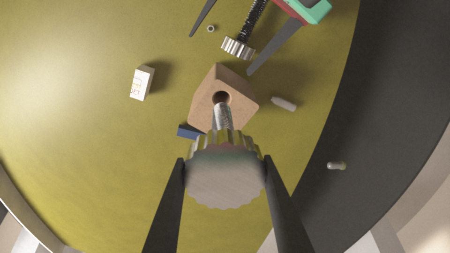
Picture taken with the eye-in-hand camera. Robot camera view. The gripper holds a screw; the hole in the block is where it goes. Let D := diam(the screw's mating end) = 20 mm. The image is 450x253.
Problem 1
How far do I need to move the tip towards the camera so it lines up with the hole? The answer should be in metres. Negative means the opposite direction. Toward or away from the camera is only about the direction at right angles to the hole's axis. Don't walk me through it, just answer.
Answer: 0.0008
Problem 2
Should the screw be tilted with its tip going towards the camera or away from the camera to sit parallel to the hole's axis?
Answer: Towards
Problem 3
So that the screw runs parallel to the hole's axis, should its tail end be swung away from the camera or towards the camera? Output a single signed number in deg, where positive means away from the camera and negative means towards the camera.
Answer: 10
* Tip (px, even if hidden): [221, 110]
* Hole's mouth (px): [221, 98]
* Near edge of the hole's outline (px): [221, 91]
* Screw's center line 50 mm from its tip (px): [222, 128]
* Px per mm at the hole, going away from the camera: 0.7
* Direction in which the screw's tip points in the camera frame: [-0.02, -0.39, 0.92]
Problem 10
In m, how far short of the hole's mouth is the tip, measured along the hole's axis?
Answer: Can't tell exactly at this size: about 0.0200 to 0.0460 m. A closer look would help.
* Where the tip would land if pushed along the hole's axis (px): [221, 99]
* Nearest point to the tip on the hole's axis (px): [222, 109]
